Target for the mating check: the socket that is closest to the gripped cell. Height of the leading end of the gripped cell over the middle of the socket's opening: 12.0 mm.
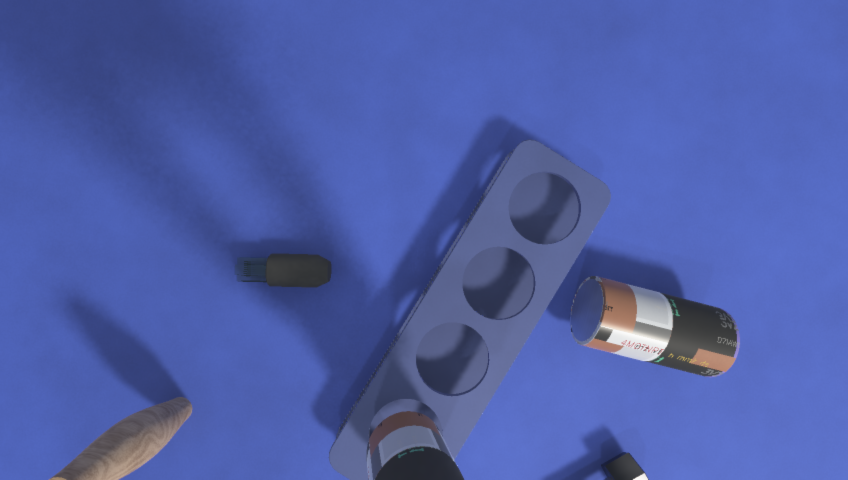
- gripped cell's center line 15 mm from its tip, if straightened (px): (404, 470)
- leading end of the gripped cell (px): (405, 449)
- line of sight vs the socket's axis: 26°
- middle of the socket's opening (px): (405, 435)
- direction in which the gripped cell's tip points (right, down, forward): [-0.19, 0.03, 0.98]
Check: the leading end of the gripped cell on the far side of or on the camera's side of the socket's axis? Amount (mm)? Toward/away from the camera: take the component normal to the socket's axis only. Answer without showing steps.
0.0 mm
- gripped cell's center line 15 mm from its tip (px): (410, 469)
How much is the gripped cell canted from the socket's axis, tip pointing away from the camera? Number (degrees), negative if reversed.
2
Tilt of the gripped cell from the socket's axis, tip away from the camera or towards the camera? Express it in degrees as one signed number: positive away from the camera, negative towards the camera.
2
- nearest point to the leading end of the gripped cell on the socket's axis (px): (404, 450)
